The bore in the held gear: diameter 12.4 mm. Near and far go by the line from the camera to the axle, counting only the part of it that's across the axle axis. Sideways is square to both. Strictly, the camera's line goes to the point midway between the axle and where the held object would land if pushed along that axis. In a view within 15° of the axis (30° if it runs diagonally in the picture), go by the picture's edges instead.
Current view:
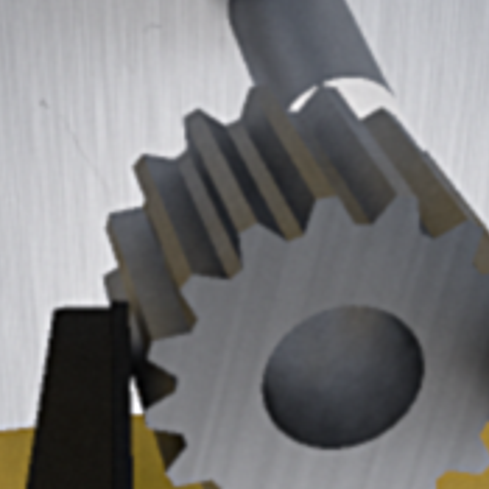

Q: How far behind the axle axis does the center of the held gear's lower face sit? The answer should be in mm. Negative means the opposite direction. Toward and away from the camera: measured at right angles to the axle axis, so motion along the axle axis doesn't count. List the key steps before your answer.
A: Leading end at (275, 249), axle at (340, 133)
Gap along the axis ≈ 20.7 mm
Pushed straight on, it lands at (229, 120)
Its miss has a component of 54.6 px toward the viewer
Scale that way ≈ 8.68 px/mm
Offset = 54.6 / 8.68 = 6.3 mm
So: -6.3

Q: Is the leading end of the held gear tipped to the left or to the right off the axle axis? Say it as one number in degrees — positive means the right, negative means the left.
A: -4

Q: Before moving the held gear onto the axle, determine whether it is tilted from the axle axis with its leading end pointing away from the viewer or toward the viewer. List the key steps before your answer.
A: If it were straight, the held gear would be seen about 38° from end-on
It's seen about 29° from end-on
Its back end leans 38 - 29 = 9° toward the viewer, so its leading end points away from the viewer
So: Away
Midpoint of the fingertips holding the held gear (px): (316, 340)
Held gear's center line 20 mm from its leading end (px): (336, 365)
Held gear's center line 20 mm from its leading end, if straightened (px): (331, 403)
